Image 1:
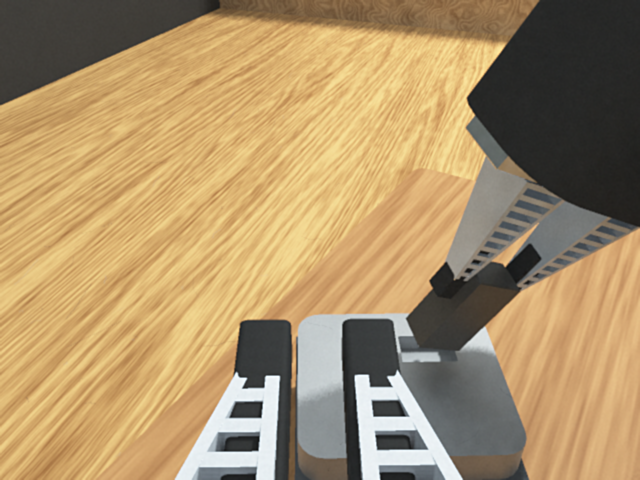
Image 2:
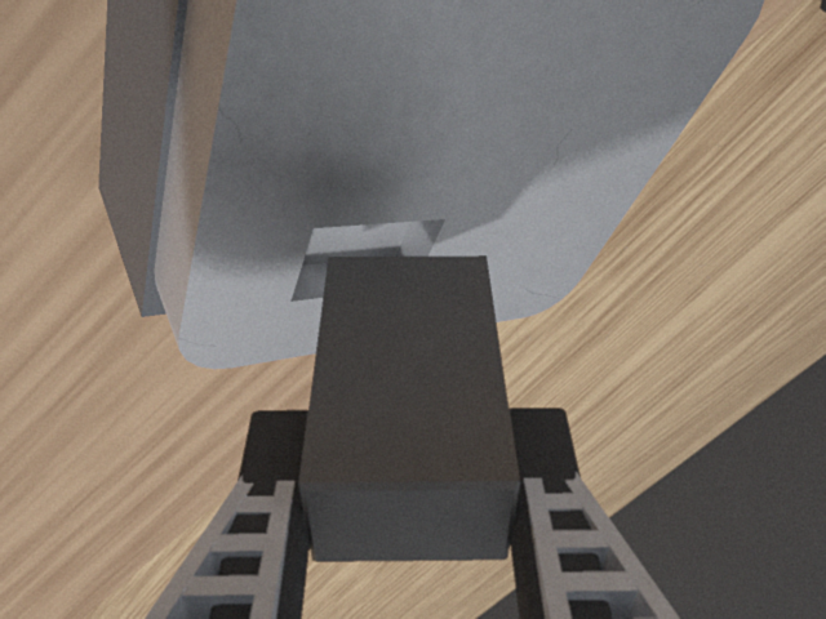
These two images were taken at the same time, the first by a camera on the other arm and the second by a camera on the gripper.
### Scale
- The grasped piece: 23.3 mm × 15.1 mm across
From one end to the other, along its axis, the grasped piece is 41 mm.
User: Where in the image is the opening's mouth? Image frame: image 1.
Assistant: x=427, y=348
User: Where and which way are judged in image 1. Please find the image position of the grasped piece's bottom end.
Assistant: x=431, y=335
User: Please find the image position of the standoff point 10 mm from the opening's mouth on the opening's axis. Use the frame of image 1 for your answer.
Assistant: x=429, y=331
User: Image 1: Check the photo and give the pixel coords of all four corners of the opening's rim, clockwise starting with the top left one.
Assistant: x=397, y=336, x=450, y=335, x=458, y=361, x=402, y=362
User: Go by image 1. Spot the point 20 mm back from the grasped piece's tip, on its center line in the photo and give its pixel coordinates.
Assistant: x=459, y=306
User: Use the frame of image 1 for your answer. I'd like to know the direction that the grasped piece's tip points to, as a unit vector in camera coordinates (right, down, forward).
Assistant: [-0.48, 0.69, 0.54]
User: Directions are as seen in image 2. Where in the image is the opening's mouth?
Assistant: x=368, y=260
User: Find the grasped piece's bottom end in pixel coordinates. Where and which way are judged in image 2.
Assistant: x=407, y=293
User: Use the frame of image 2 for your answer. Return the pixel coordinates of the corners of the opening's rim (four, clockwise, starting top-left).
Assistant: x=313, y=228, x=445, y=219, x=414, y=285, x=290, y=301
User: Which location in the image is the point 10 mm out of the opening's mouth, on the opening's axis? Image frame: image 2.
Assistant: x=394, y=303
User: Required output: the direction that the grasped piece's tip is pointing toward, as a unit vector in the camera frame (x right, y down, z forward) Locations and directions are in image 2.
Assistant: [-0.01, -0.65, 0.76]
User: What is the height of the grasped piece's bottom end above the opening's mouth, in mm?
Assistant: 12
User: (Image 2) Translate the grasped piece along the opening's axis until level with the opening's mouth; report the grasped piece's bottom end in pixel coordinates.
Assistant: x=376, y=242
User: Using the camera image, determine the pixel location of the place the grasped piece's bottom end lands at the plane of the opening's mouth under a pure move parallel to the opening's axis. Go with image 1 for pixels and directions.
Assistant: x=428, y=355
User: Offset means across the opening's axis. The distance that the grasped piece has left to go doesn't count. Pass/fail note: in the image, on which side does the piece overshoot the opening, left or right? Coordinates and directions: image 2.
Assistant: Right
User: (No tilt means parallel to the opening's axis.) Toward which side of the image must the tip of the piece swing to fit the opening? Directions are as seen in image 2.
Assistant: Left
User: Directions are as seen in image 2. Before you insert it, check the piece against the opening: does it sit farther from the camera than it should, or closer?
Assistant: Closer
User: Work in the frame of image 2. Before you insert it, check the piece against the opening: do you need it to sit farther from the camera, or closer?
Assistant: Farther
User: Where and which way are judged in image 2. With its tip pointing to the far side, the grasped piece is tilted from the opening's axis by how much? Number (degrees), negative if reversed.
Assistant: +22
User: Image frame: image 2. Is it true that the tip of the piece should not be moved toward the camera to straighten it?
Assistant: No
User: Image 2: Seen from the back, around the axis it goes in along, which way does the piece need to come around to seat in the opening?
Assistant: Clockwise
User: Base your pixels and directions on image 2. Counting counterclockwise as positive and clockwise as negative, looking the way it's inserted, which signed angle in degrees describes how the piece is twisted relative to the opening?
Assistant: 18°
